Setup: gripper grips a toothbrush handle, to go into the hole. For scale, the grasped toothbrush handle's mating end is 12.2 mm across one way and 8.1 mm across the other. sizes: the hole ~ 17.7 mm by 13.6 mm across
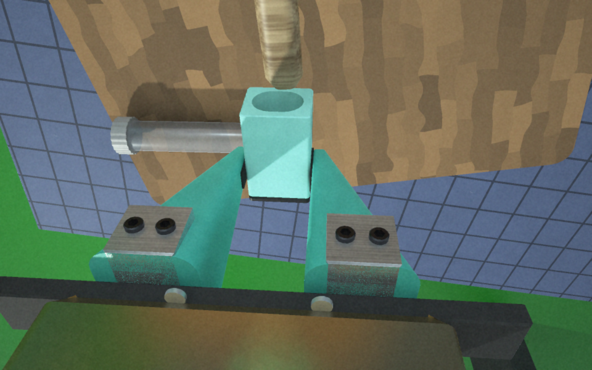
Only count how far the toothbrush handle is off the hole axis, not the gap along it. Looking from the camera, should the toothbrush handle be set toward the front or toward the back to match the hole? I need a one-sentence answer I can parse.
It should be set toward the back.
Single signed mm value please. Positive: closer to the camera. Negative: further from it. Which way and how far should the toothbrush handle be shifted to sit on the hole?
-2.1
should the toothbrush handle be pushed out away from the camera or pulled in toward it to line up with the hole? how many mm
pushed out away from the camera, 2.1 mm
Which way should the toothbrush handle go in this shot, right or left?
It should go left.
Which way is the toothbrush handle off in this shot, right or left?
It's off to the right.
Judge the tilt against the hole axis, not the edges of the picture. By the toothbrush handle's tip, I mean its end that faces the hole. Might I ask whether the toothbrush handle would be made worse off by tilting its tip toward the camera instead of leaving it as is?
No
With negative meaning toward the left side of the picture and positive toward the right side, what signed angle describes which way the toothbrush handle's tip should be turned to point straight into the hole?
-4°
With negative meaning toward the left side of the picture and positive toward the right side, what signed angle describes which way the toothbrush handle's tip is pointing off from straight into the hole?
+4°
